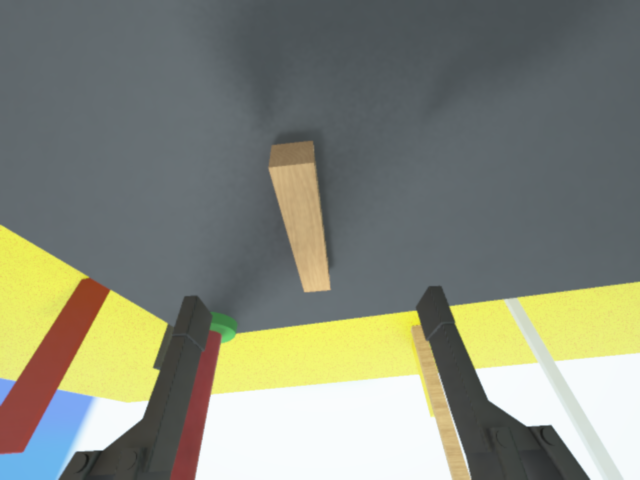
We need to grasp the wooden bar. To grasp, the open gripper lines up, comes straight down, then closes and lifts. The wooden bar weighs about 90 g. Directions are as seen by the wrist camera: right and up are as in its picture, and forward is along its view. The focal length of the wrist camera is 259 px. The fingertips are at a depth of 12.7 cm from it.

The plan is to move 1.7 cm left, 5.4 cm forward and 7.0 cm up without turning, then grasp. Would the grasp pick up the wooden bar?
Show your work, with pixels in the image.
Open fingertips: (216, 184) and (367, 180)
Their height above the table: 3.2 cm
Way in: clear.
Between the pads: nothing. They close 0.3 cm short of it.
Answer: No

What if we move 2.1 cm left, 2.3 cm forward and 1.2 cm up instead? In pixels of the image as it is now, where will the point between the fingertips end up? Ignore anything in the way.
(279, 271)

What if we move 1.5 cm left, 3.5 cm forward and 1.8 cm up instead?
(291, 259)

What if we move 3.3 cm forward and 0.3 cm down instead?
(315, 294)

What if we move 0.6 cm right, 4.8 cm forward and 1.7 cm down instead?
(324, 309)

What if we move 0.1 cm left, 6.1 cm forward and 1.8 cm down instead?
(315, 306)

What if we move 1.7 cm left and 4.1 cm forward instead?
(290, 285)

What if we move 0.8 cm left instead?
(299, 302)

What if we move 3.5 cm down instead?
(314, 374)
